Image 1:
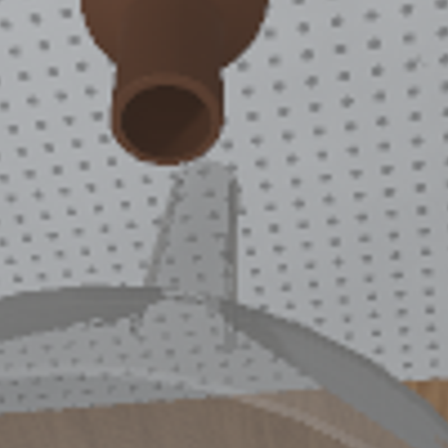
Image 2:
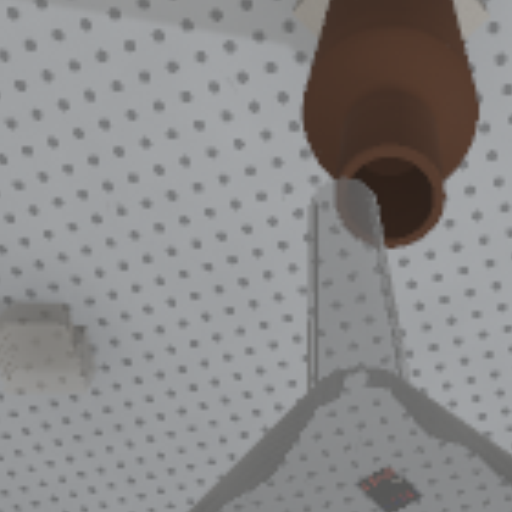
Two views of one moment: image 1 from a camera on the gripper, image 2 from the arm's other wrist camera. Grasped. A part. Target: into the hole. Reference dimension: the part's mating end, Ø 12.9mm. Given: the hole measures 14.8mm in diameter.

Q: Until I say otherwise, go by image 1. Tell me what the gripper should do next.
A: Tilt the part's tail end 4° to the right and 12° further from the camera, pivoting on its tip. Move the part 6.6 mm to the left and 4.5 mm nearer to the camera. Then push it straight in.
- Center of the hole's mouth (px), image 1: (165, 122)
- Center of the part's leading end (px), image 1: (205, 189)
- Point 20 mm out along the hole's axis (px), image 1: (161, 202)
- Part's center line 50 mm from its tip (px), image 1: (173, 391)
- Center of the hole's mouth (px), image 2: (389, 199)
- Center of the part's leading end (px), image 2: (343, 206)
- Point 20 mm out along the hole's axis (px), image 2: (389, 257)
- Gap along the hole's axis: 11.2 mm
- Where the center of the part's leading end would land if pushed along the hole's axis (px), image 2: (346, 177)
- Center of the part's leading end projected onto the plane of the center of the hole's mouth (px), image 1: (205, 145)

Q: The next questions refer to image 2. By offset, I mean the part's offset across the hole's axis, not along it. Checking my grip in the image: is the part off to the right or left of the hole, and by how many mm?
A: Left, 7.3 mm
